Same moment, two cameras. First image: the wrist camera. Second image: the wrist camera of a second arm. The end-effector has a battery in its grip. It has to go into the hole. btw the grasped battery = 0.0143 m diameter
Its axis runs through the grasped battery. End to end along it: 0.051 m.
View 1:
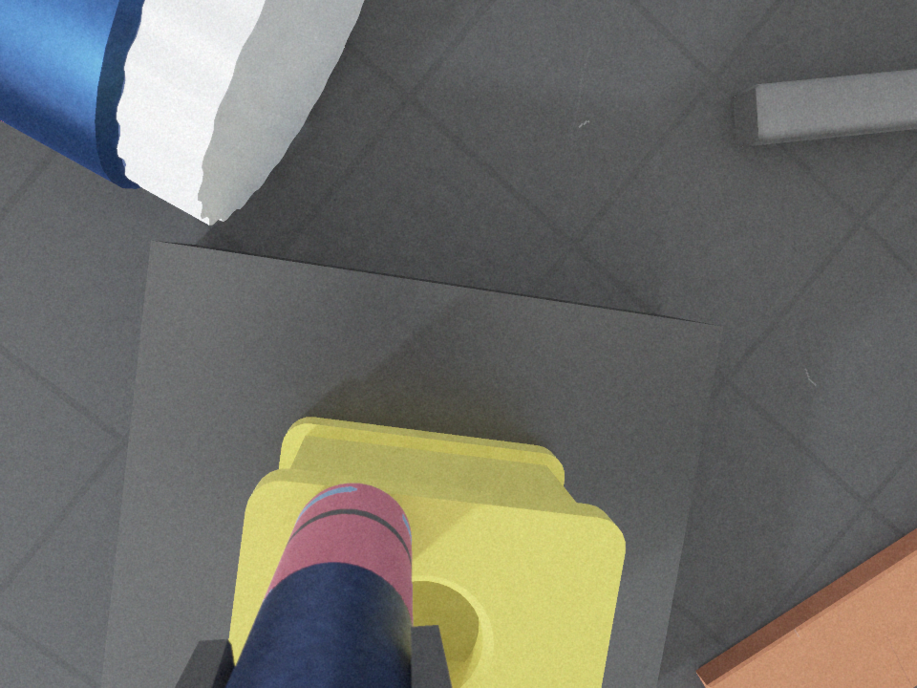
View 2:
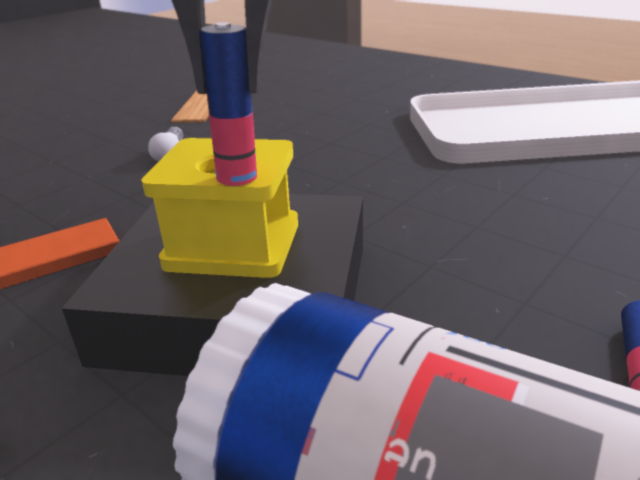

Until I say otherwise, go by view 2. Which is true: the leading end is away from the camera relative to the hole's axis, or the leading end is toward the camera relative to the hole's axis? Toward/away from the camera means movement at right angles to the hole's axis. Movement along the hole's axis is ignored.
toward
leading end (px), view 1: (352, 538)
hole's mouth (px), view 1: (419, 648)
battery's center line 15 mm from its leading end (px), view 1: (342, 594)
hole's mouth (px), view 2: (220, 162)
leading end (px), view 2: (236, 177)
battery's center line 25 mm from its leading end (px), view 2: (230, 108)
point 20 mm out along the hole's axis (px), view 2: (213, 110)
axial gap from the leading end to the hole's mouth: 0.4 mm
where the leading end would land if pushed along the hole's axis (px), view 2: (237, 178)
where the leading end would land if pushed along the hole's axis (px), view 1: (353, 537)
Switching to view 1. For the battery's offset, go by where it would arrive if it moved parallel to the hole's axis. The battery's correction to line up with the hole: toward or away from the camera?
Away
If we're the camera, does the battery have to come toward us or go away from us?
away from us
